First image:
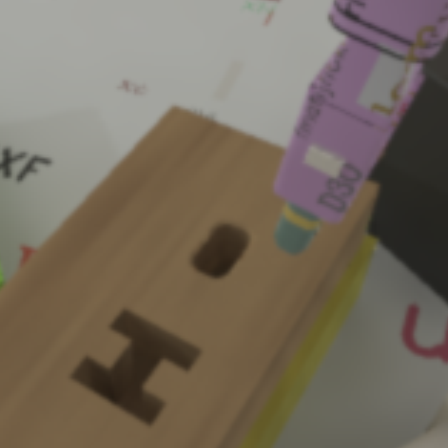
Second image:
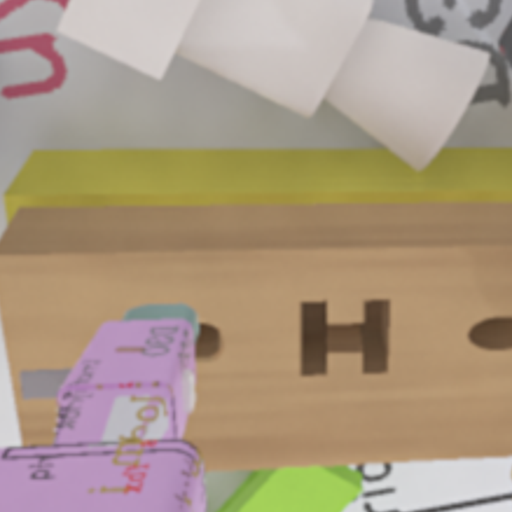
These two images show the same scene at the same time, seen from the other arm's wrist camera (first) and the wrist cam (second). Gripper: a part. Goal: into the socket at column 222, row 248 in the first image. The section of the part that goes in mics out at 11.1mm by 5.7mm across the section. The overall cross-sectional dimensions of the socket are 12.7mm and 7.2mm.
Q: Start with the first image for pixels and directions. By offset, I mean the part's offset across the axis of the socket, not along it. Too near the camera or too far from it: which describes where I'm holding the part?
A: Too near the camera.
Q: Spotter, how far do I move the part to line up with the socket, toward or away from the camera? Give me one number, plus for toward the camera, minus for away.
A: -4 mm
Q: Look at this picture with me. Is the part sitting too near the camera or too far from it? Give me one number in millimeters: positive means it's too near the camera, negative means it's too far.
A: +4 mm
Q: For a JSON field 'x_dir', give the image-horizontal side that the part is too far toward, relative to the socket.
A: right
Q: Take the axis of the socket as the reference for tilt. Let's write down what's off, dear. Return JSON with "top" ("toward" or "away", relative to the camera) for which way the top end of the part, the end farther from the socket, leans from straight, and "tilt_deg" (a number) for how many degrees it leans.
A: {"top": "toward", "tilt_deg": 2}
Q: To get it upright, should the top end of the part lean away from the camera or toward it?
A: away
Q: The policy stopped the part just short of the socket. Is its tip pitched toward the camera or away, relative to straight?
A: Its tip is pitched away from the camera.
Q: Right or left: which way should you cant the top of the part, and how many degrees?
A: Left, 9 degrees
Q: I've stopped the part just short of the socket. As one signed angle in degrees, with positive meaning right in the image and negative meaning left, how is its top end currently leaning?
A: 9°
